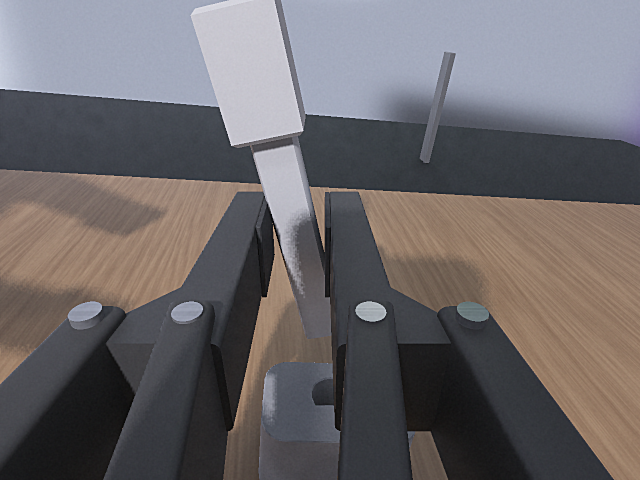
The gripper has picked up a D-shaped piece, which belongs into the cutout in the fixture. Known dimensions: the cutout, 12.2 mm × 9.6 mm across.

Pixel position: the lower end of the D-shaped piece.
(322, 329)

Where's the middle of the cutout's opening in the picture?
(332, 394)

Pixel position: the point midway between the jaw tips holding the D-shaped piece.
(298, 224)

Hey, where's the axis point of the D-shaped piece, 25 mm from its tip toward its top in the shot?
(305, 263)

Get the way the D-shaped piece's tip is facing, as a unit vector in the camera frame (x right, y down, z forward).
[0.20, 0.86, 0.47]

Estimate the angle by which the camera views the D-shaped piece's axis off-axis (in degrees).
49

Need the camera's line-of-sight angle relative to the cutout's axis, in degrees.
40

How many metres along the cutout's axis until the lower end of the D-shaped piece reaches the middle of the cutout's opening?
0.0107 m

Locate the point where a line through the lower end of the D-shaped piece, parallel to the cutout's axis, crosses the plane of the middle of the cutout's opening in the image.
(319, 354)

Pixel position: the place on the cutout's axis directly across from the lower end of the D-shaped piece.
(337, 368)

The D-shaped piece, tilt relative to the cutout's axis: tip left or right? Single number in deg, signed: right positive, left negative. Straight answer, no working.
17

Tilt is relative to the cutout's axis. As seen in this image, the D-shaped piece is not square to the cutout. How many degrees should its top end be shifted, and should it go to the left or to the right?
17 degrees, to the right

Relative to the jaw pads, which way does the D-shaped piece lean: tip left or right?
Right

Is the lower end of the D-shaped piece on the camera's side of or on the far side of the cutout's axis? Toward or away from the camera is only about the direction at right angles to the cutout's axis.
Far side

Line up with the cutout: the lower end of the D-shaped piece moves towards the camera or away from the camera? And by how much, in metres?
0.0150 m towards

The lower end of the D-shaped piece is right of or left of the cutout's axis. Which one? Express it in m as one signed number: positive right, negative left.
-0.0059

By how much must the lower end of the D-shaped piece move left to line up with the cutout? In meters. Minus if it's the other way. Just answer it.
-0.0059
